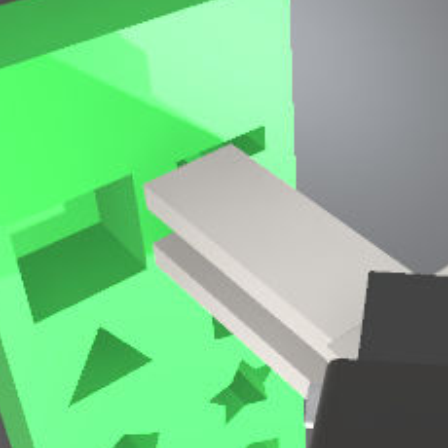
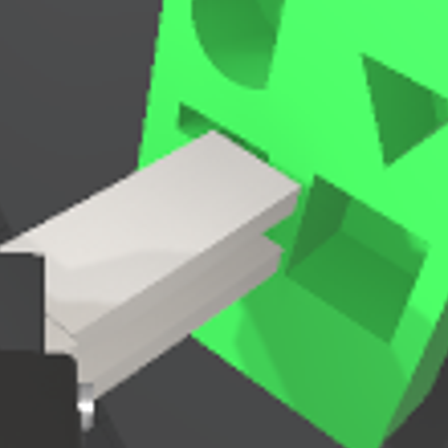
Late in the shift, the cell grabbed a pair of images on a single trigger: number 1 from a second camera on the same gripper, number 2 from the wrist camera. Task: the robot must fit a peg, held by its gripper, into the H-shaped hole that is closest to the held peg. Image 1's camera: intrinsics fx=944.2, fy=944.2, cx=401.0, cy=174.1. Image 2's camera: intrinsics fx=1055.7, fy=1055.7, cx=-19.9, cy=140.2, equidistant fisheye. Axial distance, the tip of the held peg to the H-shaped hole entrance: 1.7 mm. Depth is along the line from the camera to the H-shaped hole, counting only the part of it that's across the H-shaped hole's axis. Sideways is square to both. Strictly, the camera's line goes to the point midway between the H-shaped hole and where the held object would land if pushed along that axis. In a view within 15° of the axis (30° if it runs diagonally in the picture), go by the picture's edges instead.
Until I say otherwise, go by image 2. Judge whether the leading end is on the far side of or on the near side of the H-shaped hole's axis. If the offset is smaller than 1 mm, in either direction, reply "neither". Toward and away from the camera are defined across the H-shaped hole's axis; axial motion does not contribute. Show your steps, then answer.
Image 2: leading end at (245, 201), H-shaped hole at (214, 172)
Image 1: leading end at (193, 204), H-shaped hole at (225, 184)
Let g be the gap along the axis, d the offset away from image 2's camera, and s the offset downward in image 2
s ≈ 7.0 mm
In image 2 it looks -1.8 mm out along the axis: 0.73 g + 0.69 d - 0.02 s = -1.8
In image 1 it looks -2.1 mm out along the axis: 0.73 g - 0.27 d - 0.63 s = -2.1
Solving: g = 1.6 mm, d = -4.1 mm
=> near side
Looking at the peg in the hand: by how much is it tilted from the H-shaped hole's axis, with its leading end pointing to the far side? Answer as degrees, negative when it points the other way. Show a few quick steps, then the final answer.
If it were straight, the peg would be seen about 46° from end-on
It's seen about 47° from end-on
Its back end leans 47 - 46 = 1° to the far side, so its leading end points to the near side
=> -1
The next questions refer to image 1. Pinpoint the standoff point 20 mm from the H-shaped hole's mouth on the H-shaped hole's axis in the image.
(288, 236)
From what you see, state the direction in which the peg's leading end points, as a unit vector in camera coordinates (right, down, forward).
[-0.70, -0.44, 0.56]
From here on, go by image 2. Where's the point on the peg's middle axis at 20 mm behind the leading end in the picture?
(165, 252)
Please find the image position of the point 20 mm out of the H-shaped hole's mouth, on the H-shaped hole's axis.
(138, 222)
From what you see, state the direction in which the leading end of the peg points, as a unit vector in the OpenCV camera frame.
[0.77, -0.36, 0.52]
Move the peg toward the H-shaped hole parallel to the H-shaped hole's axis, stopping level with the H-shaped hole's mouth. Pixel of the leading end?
(251, 197)
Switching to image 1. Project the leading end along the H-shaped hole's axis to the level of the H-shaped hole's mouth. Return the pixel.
(188, 199)
